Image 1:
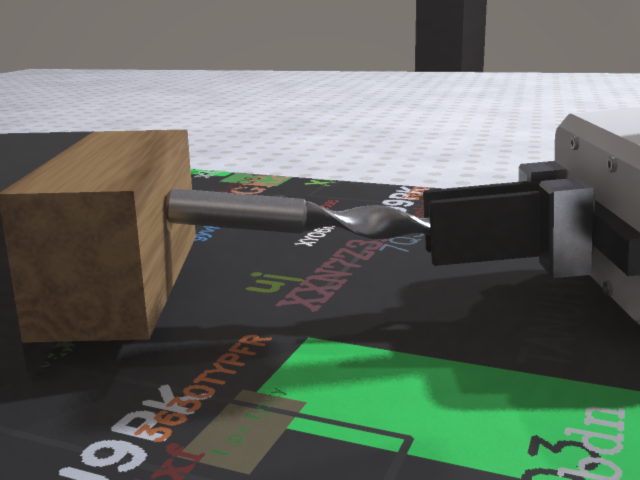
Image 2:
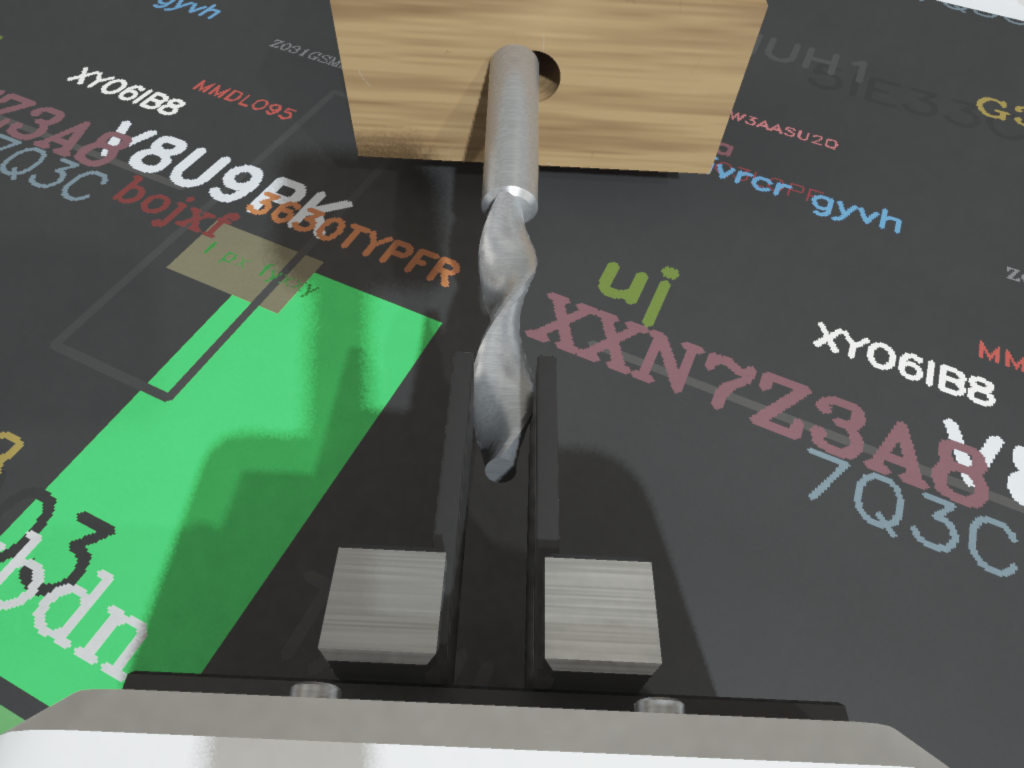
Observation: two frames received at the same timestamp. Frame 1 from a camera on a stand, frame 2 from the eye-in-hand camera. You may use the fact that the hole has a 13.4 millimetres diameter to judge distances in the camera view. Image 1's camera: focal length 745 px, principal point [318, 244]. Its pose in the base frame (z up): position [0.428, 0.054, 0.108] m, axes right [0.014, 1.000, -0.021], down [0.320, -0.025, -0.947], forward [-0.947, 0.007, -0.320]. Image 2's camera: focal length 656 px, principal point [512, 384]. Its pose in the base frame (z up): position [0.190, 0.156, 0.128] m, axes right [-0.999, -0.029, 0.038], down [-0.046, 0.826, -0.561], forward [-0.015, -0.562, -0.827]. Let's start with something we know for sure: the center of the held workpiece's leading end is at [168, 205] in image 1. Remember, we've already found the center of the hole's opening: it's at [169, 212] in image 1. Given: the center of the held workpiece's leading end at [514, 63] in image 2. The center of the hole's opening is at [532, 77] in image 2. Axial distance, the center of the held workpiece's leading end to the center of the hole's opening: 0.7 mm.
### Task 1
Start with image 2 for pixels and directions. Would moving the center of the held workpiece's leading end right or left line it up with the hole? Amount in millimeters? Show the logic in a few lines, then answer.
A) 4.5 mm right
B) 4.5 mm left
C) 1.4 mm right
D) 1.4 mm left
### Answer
Leading end at [514, 63], hole at [532, 77]
Gap along the axis ≈ 0.7 mm
Pushed straight in, it lands at [514, 62]
Its miss has a component of 18.8 px left
Scale that way ≈ 4.19 px/mm
Offset = 18.8 / 4.19 = 4.5 mm
So: A
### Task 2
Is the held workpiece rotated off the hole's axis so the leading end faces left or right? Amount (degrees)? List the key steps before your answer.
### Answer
Leading end at [514, 63]
50 mm back along its center line: [509, 227]
If it were straight, that would be at [507, 206]
The difference has a component of 1.7 px right
At about 5.08 px/mm, that's 1.7 / 5.08 = 0.3 mm
Its rear end leans asin(0.3 / 50) = 0° that way
So: 0 degrees
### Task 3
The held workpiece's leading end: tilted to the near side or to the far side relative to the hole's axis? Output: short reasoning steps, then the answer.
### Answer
If it were straight, the held workpiece would be seen about 30° from end-on
It's seen about 36° from end-on
Its rear end leans 36 - 30 = 6° to the far side, so its leading end points to the near side
So: Near side
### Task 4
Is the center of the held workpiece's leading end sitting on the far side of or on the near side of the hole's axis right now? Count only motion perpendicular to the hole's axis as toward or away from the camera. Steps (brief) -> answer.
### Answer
Image 2: leading end at [514, 63], hole at [532, 77]
Image 1: leading end at [168, 205], hole at [169, 212]
Let g be the gap along the axis, d the offset away from image 2's camera, and s the offset to the right in image 2
s ≈ -4.5 mm
In image 2 it looks -2.9 mm out along the axis: 0.51 g + 0.86 d + 0.02 s = -2.9
In image 1 it looks -0.4 mm out along the axis: 0.98 g + 0.06 d + 0.18 s = -0.4
Solving: g = 0.6 mm, d = -3.6 mm
So: Near side
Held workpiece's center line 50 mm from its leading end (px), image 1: [318, 217]
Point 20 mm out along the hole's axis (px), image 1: [228, 210]
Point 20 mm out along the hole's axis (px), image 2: [531, 128]
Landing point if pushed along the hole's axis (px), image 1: [166, 205]
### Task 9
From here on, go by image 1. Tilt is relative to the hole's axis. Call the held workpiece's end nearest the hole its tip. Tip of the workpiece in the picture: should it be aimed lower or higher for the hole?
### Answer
lower
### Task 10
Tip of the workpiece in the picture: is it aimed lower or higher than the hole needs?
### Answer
higher
